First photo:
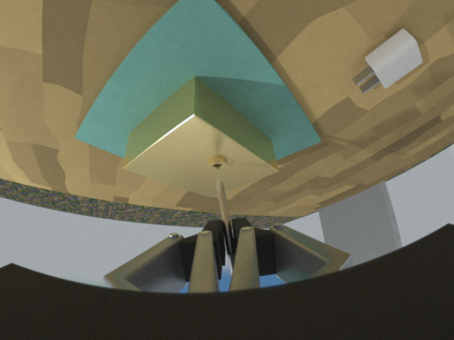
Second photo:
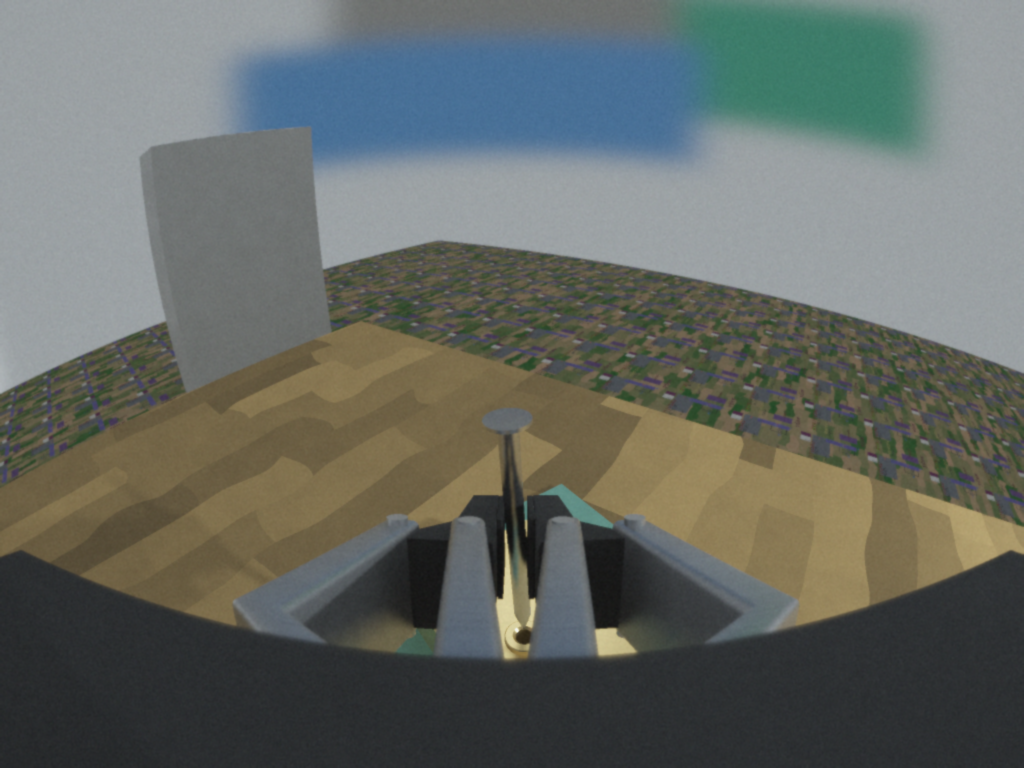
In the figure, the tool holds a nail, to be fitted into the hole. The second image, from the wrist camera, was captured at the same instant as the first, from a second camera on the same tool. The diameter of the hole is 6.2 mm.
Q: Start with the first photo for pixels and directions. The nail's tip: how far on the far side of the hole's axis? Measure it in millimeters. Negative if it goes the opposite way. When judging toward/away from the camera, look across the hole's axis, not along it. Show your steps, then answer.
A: The first photo: tip at [218, 172], hole at [217, 166]
The second photo: tip at [523, 628], hole at [524, 635]
Let g be the gap along the axis, d the offset away from the first photo's camera, and s the offset to the right in the first photo
s ≈ 0.2 mm
In the first photo it looks 4.3 mm out along the axis: 0.89 g + 0.46 d = 4.3
In the second photo it looks 2.5 mm out along the axis: 0.52 g + 0.85 d + 0.02 s = 2.5
Solving: g = 4.8 mm, d = 0.0 mm
Answer: 0.0

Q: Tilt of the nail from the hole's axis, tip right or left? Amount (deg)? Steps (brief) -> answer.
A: Tip at [218, 172]
50 mm back along its center line: [230, 247]
If it were straight, that would be at [225, 248]
The difference has a component of 5.3 px right
At about 1.66 px/mm, that's 5.3 / 1.66 = 3.2 mm
Its back end leans asin(3.2 / 50) = 4° that way, so its tip points left
Answer: 4° left

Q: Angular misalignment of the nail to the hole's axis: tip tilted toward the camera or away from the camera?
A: Toward

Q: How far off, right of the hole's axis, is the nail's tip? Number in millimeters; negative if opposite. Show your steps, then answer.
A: Tip at [218, 172], hole at [217, 166]
Gap along the axis ≈ 4.9 mm
Pushed straight in, it lands at [218, 166]
Its miss has a component of 0.3 px right
Scale that way ≈ 1.46 px/mm
Offset = 0.3 / 1.46 = 0.2 mm
Answer: 0.2
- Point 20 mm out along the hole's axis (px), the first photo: [220, 193]
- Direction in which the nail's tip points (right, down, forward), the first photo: [-0.16, -0.91, 0.37]
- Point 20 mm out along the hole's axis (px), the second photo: [525, 602]
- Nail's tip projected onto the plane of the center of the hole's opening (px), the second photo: [523, 635]
